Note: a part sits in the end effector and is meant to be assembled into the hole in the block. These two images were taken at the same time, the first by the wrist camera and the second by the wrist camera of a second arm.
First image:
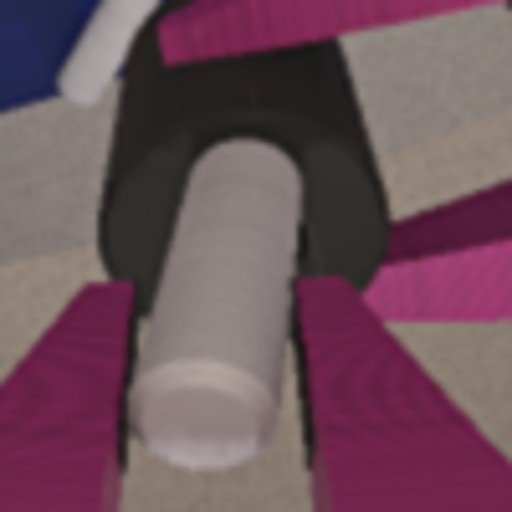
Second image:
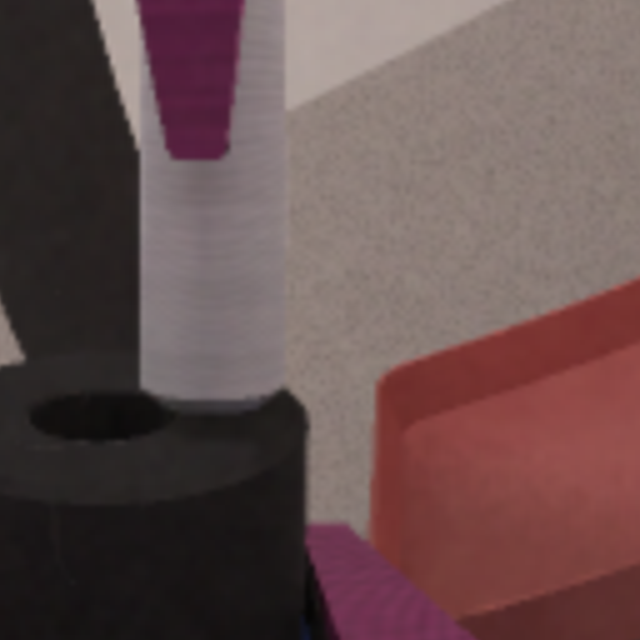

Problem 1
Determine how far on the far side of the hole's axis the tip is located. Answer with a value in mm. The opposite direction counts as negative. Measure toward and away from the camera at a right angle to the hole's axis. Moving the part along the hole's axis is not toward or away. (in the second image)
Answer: -0.8

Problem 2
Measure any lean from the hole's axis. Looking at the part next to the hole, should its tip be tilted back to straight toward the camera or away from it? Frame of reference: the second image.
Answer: Its tip should be tilted back away from the camera.
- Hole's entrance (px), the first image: [251, 244]
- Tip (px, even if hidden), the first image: [246, 181]
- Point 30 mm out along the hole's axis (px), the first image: [259, 361]
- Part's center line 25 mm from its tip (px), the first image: [229, 271]
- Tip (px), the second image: [211, 399]
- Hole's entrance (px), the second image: [101, 412]
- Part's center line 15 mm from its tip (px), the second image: [213, 272]
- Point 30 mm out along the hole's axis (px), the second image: [94, 160]
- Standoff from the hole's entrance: 1.5 mm
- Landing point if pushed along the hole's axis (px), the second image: [211, 411]
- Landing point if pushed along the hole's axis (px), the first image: [245, 177]

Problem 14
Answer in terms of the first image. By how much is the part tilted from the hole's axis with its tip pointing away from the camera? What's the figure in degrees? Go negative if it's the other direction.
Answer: 1

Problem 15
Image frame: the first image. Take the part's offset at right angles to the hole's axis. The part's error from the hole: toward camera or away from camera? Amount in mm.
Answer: Toward camera, 12.5 mm.

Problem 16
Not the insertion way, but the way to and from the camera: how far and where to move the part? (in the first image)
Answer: 12.5 mm farther from the camera
